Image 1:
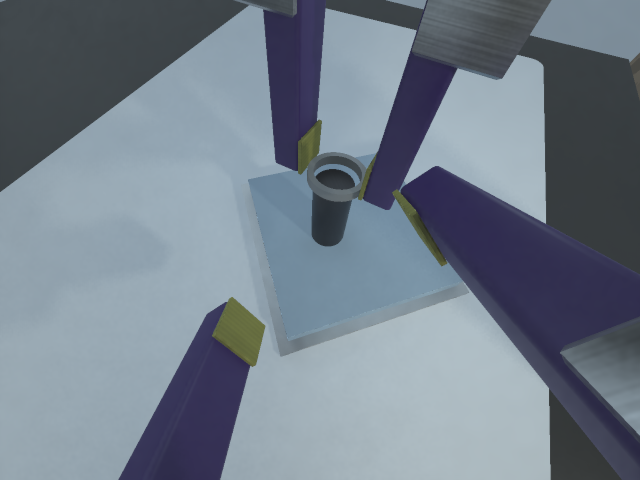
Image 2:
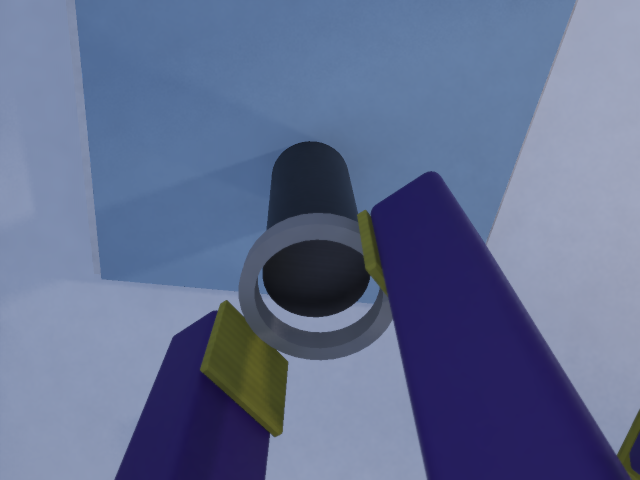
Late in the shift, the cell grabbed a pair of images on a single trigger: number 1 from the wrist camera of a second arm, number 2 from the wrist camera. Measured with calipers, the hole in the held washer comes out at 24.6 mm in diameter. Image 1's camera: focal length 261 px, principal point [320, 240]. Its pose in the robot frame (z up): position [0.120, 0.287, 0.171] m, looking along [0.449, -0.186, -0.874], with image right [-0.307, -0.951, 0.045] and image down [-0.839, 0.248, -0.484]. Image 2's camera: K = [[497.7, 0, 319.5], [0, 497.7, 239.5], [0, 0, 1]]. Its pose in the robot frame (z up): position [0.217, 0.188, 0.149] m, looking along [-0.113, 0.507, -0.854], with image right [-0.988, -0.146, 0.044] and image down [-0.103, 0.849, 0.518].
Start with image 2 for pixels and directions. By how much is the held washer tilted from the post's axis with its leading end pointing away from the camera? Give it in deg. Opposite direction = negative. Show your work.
Leading end at [319, 282]
10 mm back along its center line: [318, 311]
If it were straight, that would be at [321, 314]
The difference has a component of 3.6 px towards the camera
At about 4.24 px/mm, that's 3.6 / 4.24 = 0.8 mm
Its tail end leans asin(0.8 / 10) = 5° that way, so its leading end points away from the camera
So: +5
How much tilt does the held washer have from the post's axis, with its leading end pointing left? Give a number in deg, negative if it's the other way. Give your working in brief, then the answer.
Leading end at [319, 282]
10 mm back along its center line: [318, 311]
If it were straight, that would be at [321, 314]
The difference has a component of 2.8 px left
At about 5.44 px/mm, that's 2.8 / 5.44 = 0.5 mm
Its tail end leans asin(0.5 / 10) = 3° that way, so its leading end points right
So: -3
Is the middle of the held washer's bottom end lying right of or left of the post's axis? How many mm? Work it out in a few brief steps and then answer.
Leading end at [319, 282], post at [316, 275]
Gap along the axis ≈ 3.7 mm
Pushed straight on, it lands at [318, 271]
Its miss has a component of 1.8 px right
Scale that way ≈ 4.8 px/mm
Offset = 1.8 / 4.8 = 0.4 mm
So: right, 0.4 mm
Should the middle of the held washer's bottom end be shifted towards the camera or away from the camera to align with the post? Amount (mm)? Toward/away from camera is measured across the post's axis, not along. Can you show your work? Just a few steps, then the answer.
Image 2: leading end at [319, 282], post at [316, 275]
Image 1: leading end at [336, 179], post at [334, 184]
Let g be the gap along the axis, d the offset away from image 2's camera, and s the offset to the right in image 2
s ≈ 0.4 mm
In image 2 it looks 1.5 mm out along the axis: 0.58 g + 0.82 d = 1.5
In image 1 it looks 2.6 mm out along the axis: 0.66 g - 0.45 d - 0.6 s = 2.6
Solving: g = 3.7 mm, d = -0.8 mm
So: away, 0.8 mm
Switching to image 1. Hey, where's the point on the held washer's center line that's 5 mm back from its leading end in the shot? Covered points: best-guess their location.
[337, 172]
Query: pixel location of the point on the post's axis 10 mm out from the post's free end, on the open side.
[335, 171]
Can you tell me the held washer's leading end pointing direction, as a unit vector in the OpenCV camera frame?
[-0.09, 0.56, 0.83]
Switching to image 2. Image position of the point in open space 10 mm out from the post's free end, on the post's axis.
[318, 305]
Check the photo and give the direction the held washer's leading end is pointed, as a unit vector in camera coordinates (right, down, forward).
[0.01, -0.45, 0.89]
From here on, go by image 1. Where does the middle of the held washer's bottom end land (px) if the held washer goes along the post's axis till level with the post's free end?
[335, 184]
